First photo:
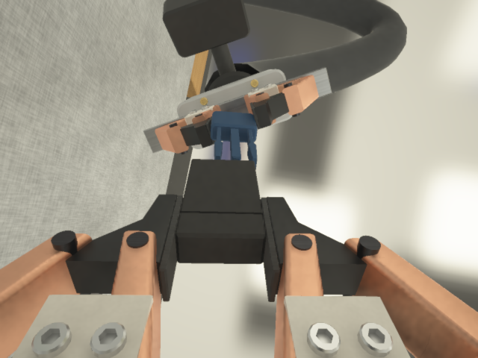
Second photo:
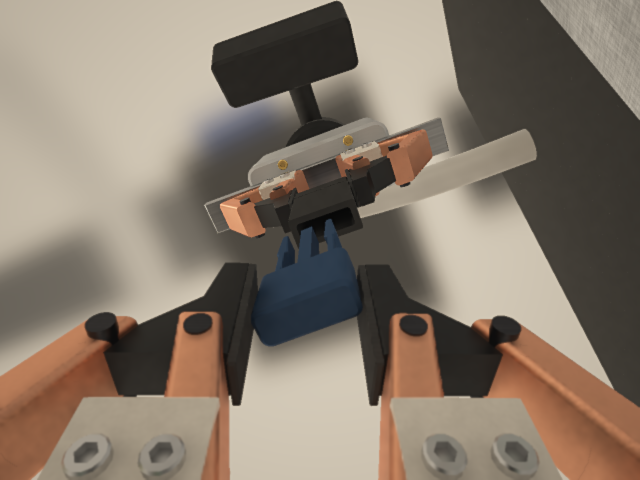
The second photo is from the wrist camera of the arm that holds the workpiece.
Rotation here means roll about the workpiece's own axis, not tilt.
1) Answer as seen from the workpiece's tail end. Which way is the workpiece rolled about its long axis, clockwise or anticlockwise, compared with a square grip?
anticlockwise

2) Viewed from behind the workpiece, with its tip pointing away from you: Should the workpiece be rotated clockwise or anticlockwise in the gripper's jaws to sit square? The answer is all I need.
clockwise

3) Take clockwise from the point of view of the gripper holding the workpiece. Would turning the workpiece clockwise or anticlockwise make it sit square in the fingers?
clockwise

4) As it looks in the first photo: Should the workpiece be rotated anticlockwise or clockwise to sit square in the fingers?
anticlockwise
